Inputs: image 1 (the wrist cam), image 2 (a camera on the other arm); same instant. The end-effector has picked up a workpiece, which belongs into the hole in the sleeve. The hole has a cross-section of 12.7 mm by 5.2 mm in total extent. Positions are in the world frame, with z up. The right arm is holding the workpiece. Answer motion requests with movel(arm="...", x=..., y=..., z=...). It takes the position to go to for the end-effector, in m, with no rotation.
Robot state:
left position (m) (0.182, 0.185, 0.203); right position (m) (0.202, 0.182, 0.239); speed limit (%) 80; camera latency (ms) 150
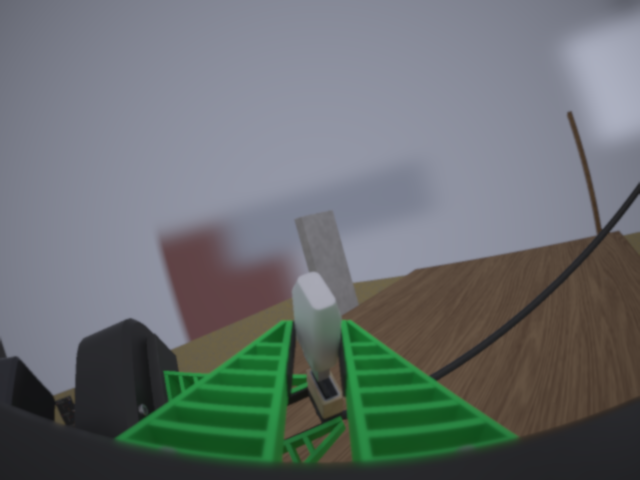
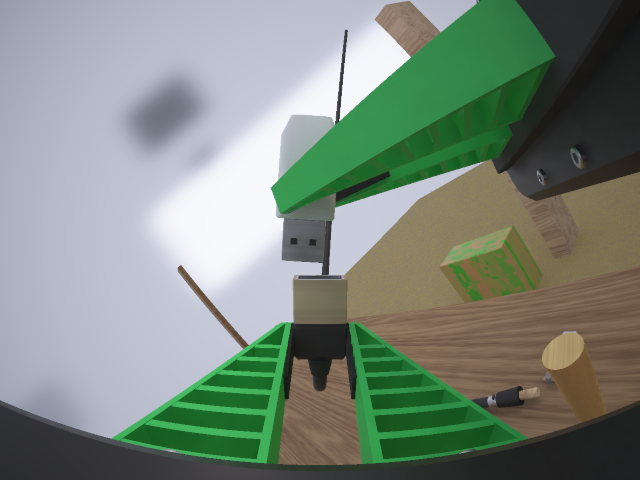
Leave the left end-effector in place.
movel(arm="left", x=0.182, y=0.185, z=0.203)
